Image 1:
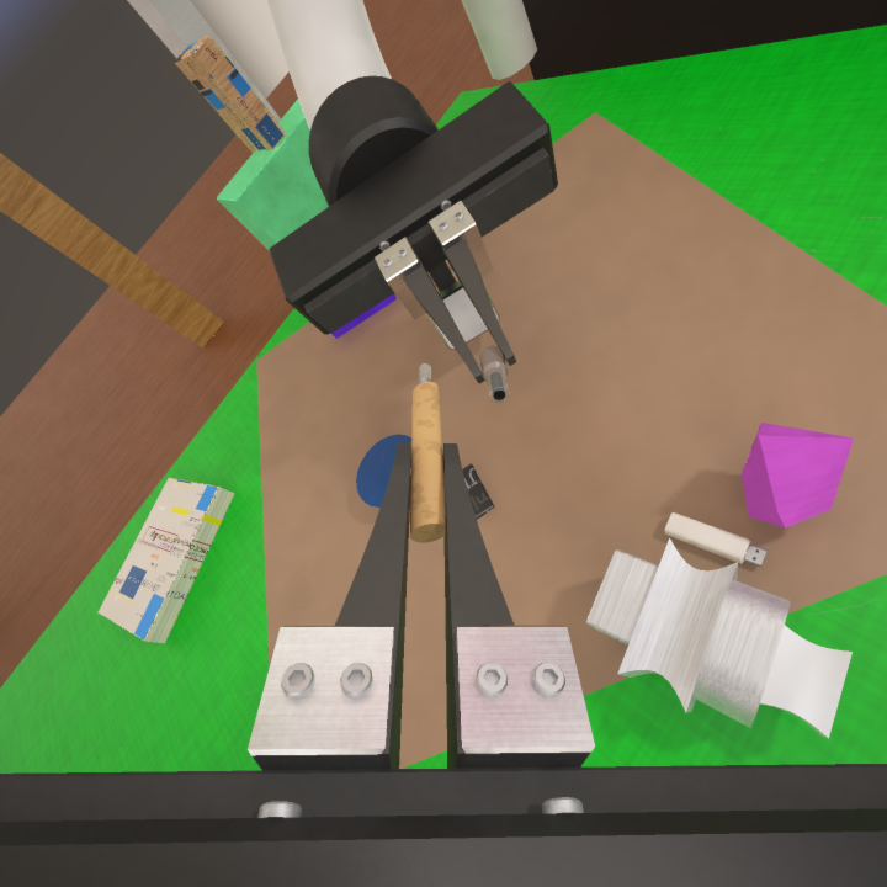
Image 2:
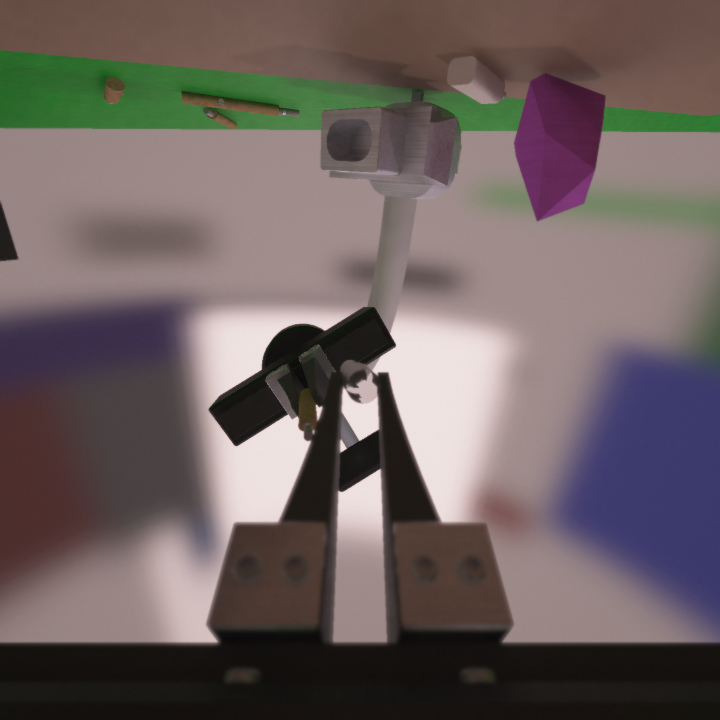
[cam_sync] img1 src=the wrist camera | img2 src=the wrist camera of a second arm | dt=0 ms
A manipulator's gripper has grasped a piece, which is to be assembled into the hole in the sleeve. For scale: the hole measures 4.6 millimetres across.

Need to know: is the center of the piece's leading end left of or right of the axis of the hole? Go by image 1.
Left

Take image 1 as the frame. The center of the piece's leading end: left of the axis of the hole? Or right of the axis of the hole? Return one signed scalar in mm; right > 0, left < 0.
-26.4

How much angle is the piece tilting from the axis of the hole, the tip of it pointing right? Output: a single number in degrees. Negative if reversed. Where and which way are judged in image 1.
-1

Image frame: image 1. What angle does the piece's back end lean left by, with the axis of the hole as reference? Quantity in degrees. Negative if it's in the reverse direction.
-1

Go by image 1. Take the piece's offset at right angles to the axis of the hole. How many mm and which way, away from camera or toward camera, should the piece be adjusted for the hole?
20.7 mm away from the camera.

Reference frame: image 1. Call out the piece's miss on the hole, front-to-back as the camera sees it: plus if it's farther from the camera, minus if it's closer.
-20.7 mm
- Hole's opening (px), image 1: (499, 395)
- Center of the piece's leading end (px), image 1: (425, 368)
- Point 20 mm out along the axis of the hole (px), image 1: (505, 427)
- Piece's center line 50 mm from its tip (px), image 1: (427, 464)
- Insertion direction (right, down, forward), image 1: [-0.02, -0.64, 0.77]
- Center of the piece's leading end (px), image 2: (308, 436)
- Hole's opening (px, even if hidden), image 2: (350, 369)
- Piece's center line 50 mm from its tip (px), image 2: (307, 403)
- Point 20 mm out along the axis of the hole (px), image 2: (343, 361)
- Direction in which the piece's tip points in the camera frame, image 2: [0.14, 0.16, -0.98]
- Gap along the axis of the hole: 8.6 mm
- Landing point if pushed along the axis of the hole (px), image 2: (309, 444)
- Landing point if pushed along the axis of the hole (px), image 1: (425, 356)
